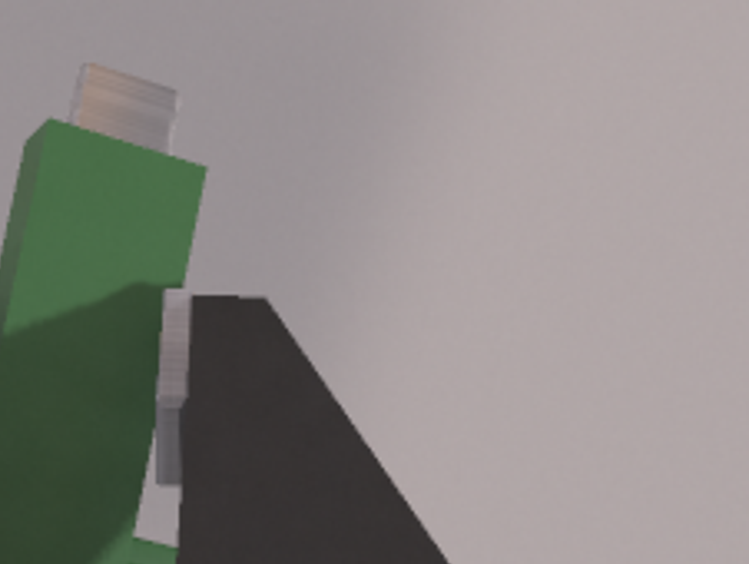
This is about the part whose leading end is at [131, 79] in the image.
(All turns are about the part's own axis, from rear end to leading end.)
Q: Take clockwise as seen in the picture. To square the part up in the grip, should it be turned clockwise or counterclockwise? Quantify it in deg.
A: Counterclockwise, 21 degrees
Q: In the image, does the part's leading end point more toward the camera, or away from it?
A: Away
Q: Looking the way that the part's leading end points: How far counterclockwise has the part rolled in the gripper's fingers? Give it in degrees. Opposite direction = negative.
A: -21
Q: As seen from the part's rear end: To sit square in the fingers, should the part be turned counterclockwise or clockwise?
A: Counterclockwise
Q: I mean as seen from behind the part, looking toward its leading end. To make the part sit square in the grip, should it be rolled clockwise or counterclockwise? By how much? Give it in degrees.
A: Counterclockwise, 21 degrees
